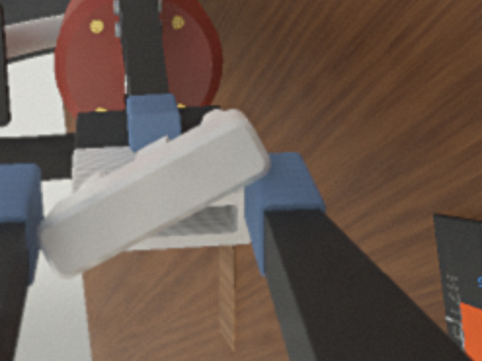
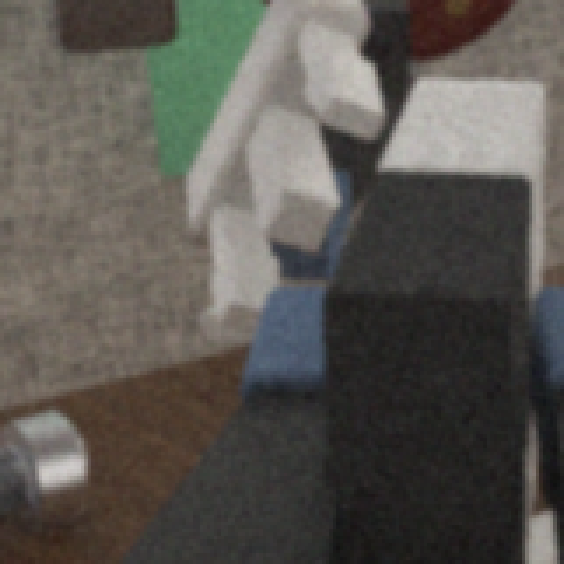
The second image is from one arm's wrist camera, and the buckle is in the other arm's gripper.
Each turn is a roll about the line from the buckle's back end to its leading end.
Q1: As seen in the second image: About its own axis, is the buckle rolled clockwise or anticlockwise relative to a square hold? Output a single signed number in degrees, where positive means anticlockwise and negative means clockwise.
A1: -26
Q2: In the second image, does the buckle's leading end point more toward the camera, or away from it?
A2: Toward
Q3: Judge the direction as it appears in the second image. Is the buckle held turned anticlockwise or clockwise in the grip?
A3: Clockwise
